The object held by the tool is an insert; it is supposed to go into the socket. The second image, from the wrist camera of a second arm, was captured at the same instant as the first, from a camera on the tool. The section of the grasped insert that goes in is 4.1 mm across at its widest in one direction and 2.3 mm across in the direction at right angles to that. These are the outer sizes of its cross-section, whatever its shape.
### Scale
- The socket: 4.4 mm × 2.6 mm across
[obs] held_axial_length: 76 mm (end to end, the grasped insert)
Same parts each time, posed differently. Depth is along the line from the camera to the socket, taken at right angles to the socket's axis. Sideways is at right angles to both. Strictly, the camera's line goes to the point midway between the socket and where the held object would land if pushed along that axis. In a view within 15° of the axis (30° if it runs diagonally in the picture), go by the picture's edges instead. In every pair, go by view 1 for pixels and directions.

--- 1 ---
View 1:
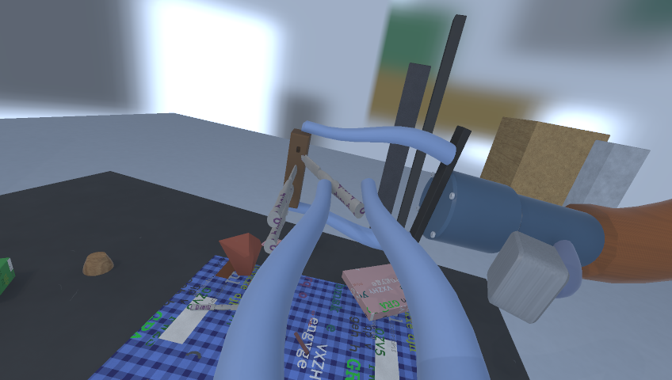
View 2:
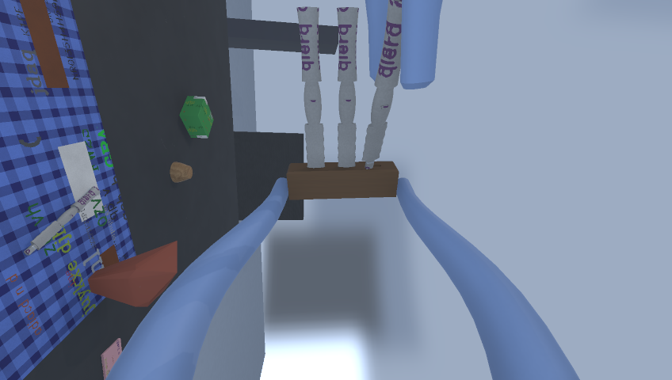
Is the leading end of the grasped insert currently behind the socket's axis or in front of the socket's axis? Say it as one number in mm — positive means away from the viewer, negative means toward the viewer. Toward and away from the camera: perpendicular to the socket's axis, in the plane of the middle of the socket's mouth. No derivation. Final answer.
+3.7

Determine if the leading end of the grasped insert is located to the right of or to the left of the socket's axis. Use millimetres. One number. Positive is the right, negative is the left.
+4.9

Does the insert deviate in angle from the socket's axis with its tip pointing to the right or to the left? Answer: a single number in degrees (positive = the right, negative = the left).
-27
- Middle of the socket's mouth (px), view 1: (298, 149)

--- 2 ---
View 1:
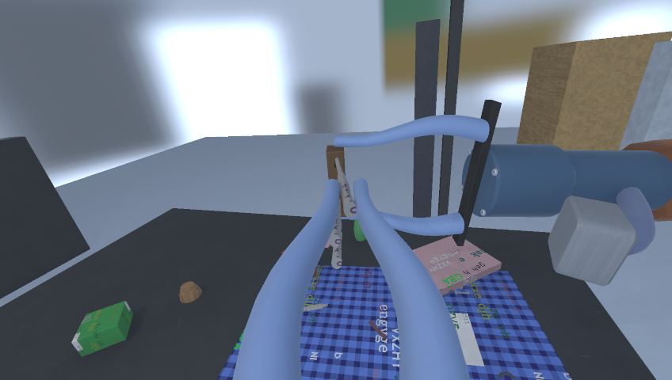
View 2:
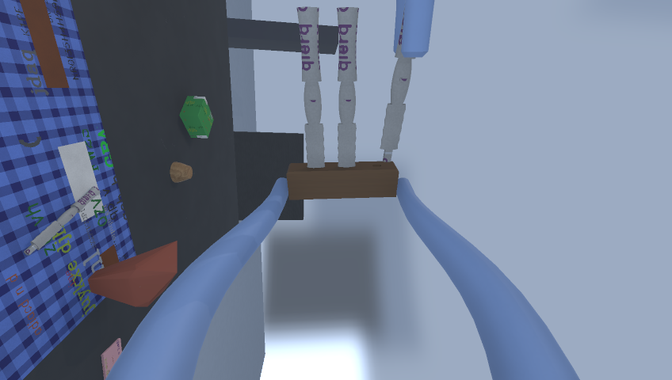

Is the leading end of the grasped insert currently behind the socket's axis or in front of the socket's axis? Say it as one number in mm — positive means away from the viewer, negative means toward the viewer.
-4.9

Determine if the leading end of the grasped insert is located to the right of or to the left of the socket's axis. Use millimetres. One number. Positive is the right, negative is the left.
+0.4

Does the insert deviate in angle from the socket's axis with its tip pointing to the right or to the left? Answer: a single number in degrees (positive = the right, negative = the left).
-6

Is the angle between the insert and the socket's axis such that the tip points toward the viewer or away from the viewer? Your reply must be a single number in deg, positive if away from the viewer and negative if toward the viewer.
+4
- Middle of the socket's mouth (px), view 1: (336, 165)

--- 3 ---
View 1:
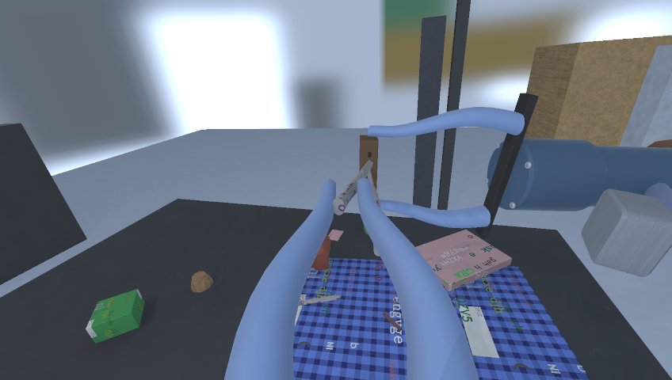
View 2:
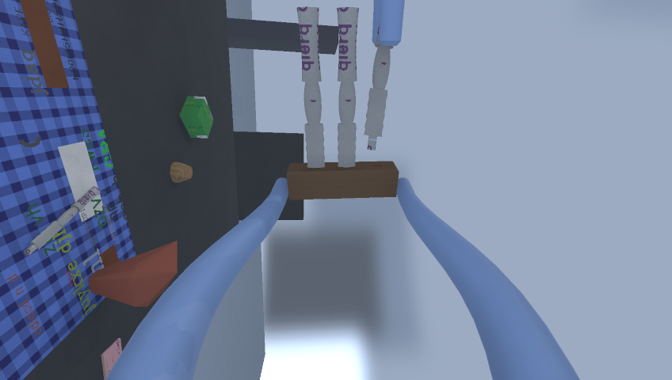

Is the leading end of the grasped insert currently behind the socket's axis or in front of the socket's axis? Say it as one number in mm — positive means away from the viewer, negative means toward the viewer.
+3.5

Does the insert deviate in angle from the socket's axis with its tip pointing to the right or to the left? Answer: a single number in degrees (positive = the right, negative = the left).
+15

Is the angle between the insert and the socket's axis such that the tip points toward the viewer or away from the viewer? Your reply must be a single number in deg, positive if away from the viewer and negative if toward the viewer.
+11
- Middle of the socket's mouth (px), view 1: (369, 154)

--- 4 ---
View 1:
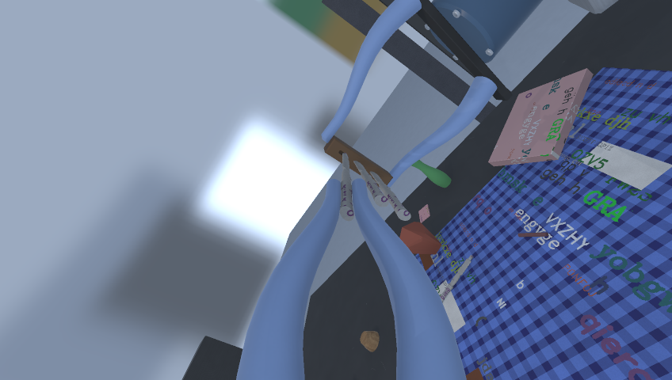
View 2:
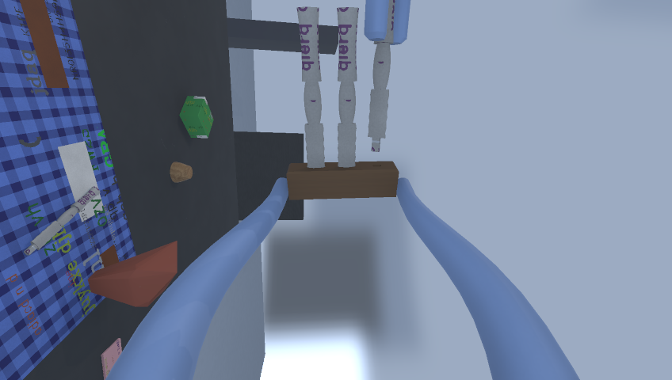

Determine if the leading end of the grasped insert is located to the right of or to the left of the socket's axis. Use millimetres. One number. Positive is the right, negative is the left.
+2.0

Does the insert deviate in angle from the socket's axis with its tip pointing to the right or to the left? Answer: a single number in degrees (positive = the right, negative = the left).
+9

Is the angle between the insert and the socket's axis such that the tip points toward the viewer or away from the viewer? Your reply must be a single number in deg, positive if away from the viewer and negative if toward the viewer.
-2
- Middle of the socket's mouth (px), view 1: (341, 152)

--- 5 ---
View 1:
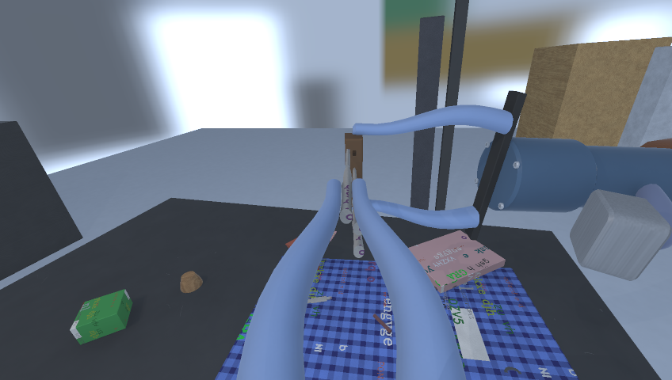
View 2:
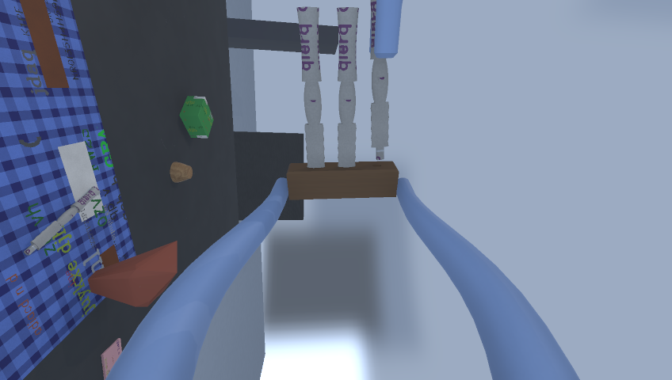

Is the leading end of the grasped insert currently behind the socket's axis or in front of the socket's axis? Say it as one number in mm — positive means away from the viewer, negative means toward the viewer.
-2.6

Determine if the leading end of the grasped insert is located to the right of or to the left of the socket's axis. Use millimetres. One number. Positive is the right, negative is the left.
-4.2

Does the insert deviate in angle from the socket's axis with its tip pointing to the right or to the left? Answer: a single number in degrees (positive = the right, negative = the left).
+2

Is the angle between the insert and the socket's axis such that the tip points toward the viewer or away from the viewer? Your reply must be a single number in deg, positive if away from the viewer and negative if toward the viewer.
-3
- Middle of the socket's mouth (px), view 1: (354, 153)

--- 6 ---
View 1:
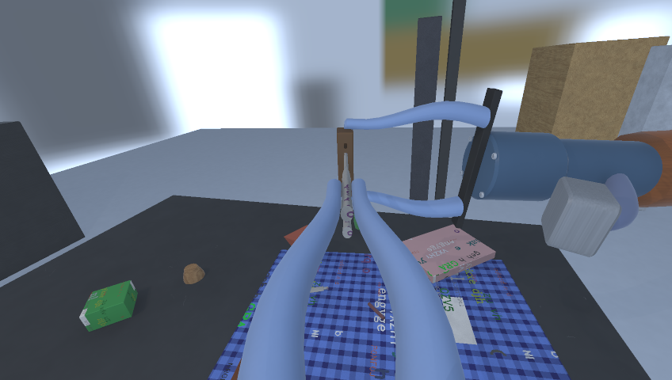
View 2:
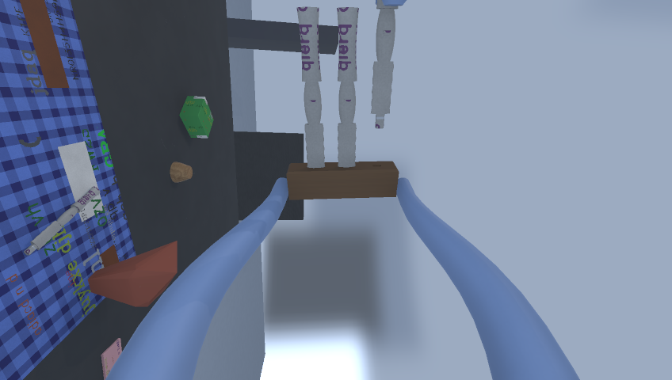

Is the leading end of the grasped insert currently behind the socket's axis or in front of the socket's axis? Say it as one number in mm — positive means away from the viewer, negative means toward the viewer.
0.0

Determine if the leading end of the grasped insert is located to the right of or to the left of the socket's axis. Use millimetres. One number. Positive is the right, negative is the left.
0.0

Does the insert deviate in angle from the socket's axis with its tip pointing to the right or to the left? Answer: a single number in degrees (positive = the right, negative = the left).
0

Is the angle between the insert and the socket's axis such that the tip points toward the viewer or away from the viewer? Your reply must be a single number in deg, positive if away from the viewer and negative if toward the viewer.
0
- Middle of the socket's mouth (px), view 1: (345, 146)
